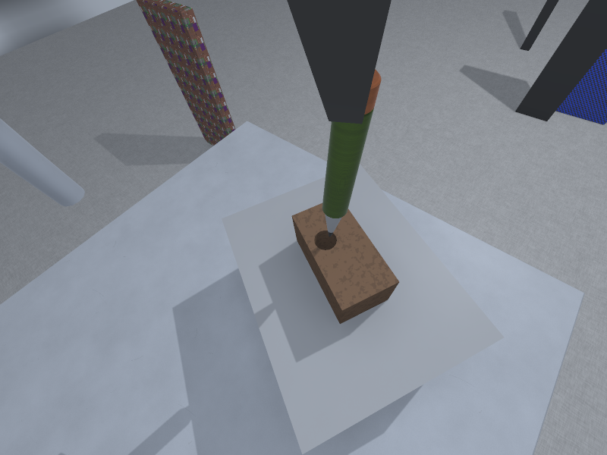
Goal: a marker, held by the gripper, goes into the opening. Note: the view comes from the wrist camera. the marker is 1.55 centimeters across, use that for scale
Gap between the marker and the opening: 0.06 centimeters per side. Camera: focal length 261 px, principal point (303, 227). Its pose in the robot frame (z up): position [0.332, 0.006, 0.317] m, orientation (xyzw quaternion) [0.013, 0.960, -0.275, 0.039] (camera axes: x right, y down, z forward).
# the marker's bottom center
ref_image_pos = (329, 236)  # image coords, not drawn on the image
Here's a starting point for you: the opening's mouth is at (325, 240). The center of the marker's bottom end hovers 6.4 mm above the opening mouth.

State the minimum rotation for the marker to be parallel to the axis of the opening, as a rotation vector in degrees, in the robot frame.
[1, 5, 0]

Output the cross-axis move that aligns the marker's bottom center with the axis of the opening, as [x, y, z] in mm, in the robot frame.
[3.2, -0.4, 0.0]

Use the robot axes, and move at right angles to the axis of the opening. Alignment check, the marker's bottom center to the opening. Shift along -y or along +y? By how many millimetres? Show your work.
Move right ≈ -3.2 mm, along [-1.00, 0.04, 0.00]
Move to the far side ≈ 0.3 mm, along [-0.04, -1.00, 0.00]
y: -3.2 × 0.04 + 0.3 × -1.0 = -0.4 mm
So: -y, 0.4 mm

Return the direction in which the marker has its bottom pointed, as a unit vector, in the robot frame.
[0.08, -0.02, -1.00]

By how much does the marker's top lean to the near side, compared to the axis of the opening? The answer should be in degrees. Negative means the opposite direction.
+1

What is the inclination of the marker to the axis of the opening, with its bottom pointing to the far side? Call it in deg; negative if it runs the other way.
+1

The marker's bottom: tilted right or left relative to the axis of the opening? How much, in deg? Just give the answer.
Left, 5°

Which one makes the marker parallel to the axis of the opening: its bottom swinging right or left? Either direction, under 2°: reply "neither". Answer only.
Right

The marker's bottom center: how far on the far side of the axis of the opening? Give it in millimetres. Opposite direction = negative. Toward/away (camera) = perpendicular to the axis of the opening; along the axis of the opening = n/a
-0.3
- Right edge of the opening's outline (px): (336, 240)
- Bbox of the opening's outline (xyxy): [314, 230, 336, 250]
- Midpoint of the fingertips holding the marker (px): (350, 100)
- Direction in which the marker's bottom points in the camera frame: [0.00, 0.51, 0.86]
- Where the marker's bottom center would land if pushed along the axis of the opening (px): (329, 240)
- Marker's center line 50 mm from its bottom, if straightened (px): (330, 191)
